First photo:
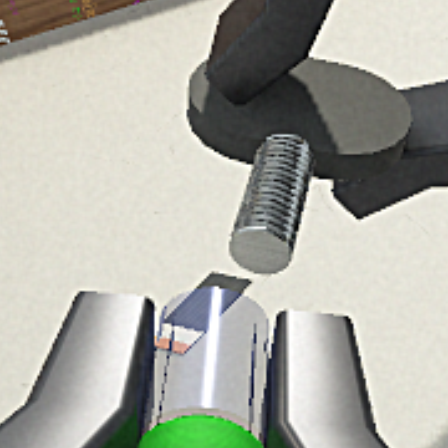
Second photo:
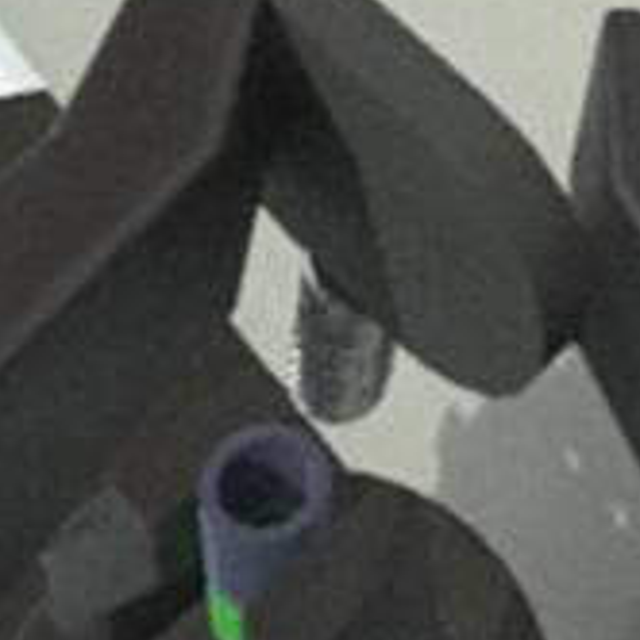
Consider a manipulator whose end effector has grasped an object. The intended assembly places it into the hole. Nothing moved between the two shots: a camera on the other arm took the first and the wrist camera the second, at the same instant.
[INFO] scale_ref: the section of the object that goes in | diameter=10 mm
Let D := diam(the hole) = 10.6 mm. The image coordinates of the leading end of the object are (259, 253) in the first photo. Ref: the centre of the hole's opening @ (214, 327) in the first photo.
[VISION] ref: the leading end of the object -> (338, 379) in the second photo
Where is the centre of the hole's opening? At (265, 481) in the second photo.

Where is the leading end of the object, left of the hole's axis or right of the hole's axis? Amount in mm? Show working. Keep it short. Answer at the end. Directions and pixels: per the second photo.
Tip at (338, 379), hole at (265, 481)
Gap along the axis ≈ 20.4 mm
Pushed straight in, it lands at (335, 483)
Its miss has a component of 69.5 px right
Scale that way ≈ 9.43 px/mm
Offset = 69.5 / 9.43 = 7.4 mm
Answer: Right, 7.4 mm
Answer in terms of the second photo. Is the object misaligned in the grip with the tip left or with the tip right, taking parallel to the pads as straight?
Left
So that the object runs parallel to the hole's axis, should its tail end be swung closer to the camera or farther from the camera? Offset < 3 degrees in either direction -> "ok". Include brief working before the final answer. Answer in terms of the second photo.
If it were straight, the object would be seen about 33° from end-on
It's seen about 25° from end-on
Its tail end leans 33 - 25 = 8° closer to the camera, so its tip points farther from the camera
Answer: Farther
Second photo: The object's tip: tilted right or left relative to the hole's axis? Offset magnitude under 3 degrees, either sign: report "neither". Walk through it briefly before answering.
Tip at (338, 379)
50 mm back along its center line: (397, 76)
If it were straight, that would be at (350, 2)
The difference has a component of 42.7 px right
At about 13.91 px/mm, that's 42.7 / 13.91 = 3.1 mm
Its tail end leans asin(3.1 / 50) = 4° that way, so its tip points left
Answer: Left
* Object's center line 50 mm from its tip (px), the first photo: (308, 75)
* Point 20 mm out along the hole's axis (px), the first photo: (224, 225)
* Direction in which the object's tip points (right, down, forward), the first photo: [-0.16, 0.72, -0.68]
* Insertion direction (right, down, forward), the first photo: [0.00, 0.71, -0.71]
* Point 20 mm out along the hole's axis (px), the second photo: (262, 378)
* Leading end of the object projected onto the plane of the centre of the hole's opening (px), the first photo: (254, 356)
